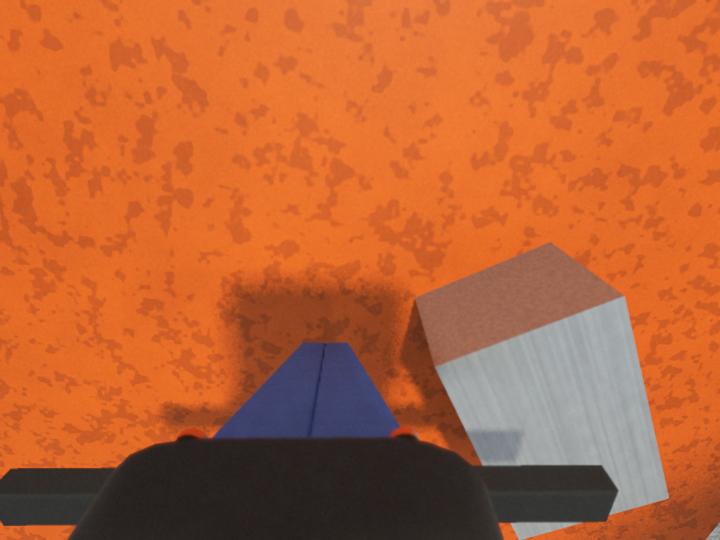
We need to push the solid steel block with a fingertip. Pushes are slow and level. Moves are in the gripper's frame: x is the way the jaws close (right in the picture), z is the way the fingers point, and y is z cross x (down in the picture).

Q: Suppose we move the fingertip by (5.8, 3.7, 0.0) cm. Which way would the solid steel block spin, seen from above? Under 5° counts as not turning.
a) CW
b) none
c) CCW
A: c
